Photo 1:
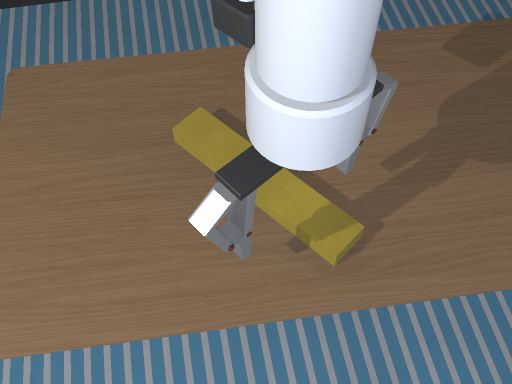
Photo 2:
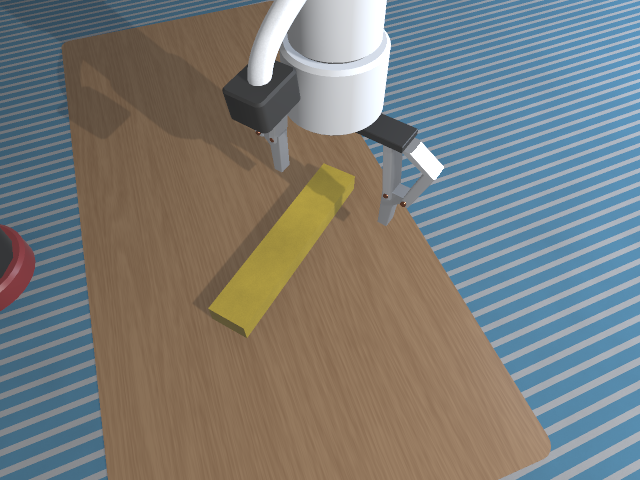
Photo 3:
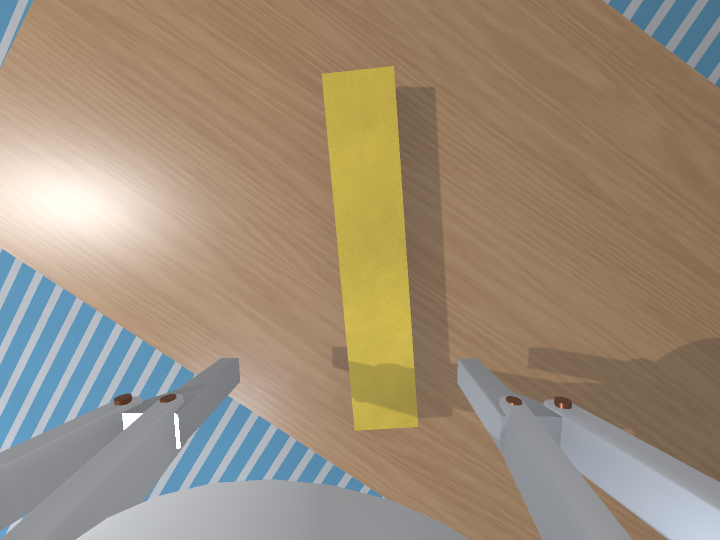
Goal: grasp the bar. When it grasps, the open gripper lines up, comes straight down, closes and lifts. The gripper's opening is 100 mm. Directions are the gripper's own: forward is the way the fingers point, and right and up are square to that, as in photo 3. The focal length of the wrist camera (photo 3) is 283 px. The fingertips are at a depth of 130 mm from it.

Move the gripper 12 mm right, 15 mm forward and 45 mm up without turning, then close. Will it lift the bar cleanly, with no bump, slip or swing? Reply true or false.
false

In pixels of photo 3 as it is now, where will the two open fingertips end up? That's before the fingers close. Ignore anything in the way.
[273, 270] and [476, 268]
